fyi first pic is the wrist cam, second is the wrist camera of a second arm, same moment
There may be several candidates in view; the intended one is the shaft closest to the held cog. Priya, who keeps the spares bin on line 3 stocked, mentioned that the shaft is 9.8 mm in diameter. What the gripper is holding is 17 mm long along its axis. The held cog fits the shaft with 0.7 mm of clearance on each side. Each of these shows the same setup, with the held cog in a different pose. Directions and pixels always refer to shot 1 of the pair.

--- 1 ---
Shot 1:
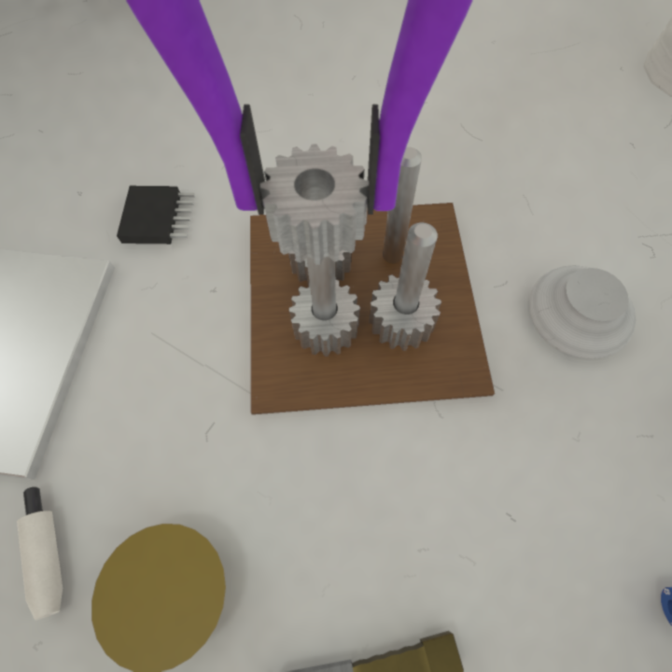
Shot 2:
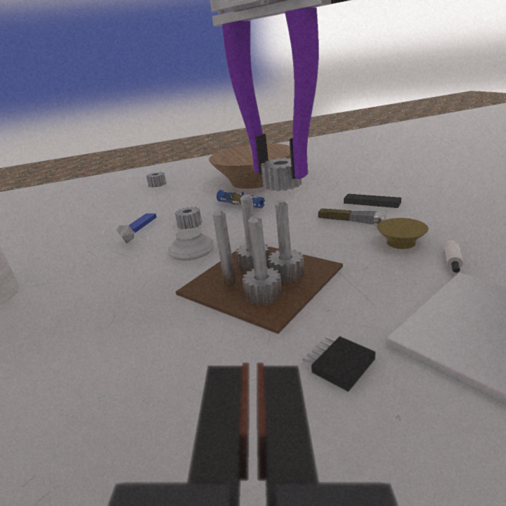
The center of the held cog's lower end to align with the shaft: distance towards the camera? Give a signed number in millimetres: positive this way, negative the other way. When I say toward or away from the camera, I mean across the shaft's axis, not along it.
-3
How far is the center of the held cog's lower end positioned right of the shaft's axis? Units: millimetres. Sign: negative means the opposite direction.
0
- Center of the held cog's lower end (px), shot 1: (317, 223)
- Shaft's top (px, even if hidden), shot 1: (319, 237)
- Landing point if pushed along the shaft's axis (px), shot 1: (319, 246)

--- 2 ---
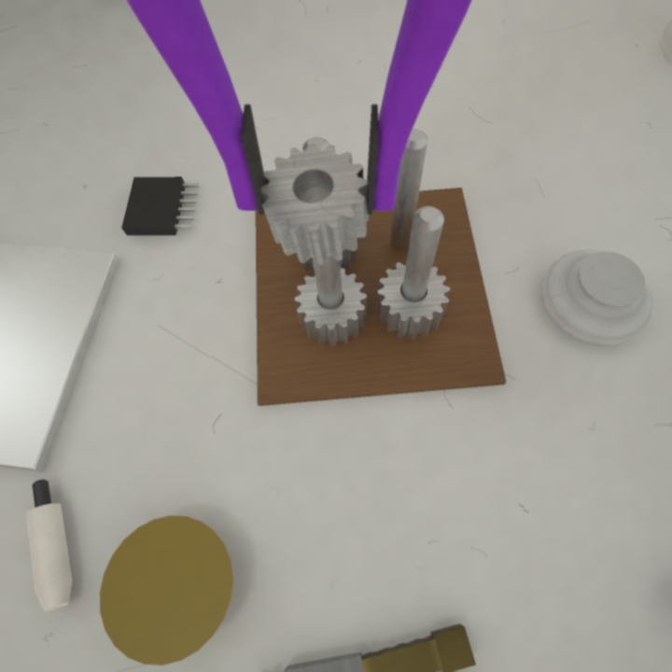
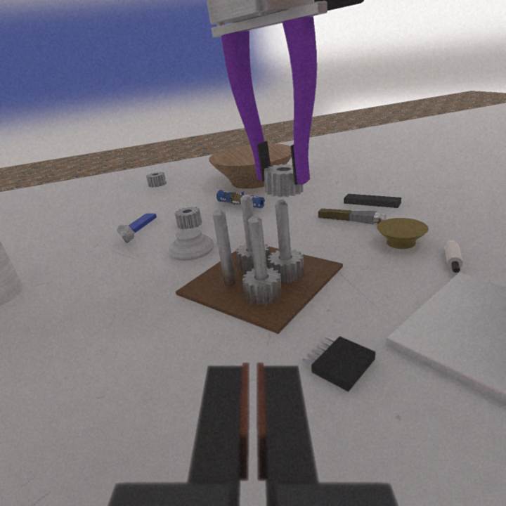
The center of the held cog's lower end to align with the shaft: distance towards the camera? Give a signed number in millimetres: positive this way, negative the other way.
-4
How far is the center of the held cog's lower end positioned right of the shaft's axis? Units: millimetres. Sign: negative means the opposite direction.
-1
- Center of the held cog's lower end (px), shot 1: (320, 222)
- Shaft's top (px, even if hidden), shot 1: (322, 223)
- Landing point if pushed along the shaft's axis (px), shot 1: (321, 235)
